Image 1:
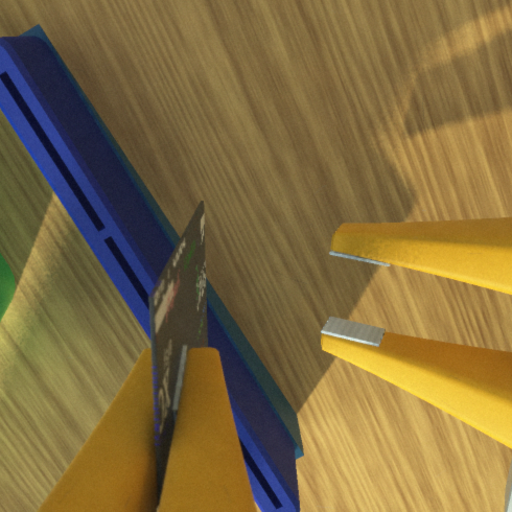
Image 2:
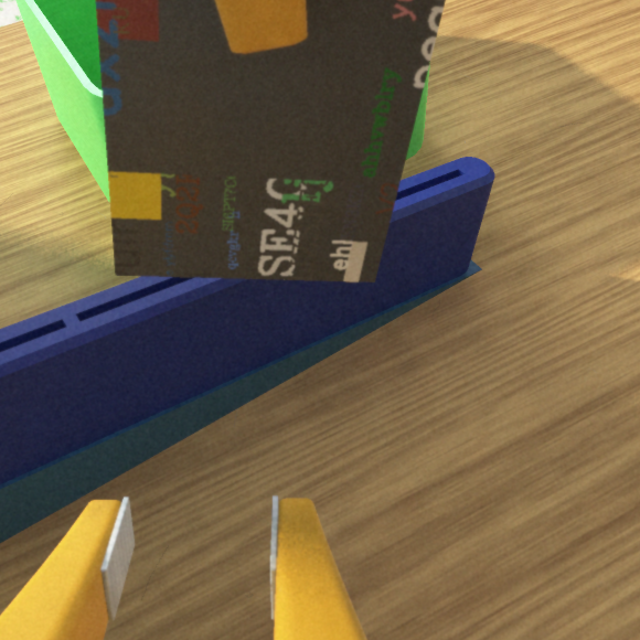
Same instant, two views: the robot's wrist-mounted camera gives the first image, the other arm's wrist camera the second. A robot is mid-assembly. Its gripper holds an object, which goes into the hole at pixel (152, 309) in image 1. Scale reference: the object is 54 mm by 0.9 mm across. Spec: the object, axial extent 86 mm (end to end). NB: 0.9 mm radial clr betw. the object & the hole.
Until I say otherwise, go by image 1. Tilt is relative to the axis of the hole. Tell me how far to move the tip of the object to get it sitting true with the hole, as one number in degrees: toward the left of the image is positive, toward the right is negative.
2°
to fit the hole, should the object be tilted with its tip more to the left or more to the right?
left
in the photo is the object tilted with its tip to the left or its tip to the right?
right
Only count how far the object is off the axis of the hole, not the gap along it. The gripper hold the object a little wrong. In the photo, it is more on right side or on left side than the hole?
Right side
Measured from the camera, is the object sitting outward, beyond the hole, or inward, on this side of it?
Inward
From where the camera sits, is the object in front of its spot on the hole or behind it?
in front
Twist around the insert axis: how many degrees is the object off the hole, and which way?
28°, clockwise
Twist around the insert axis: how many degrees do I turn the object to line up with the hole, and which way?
28°, counterclockwise
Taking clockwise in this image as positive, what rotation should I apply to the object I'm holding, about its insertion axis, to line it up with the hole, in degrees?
-28°
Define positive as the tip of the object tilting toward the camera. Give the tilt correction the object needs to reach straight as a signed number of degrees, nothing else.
3
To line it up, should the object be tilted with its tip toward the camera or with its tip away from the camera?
Tilt it 3° with its tip toward the camera.
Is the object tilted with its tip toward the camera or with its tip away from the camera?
It's tilted 3° with its tip away from the camera.
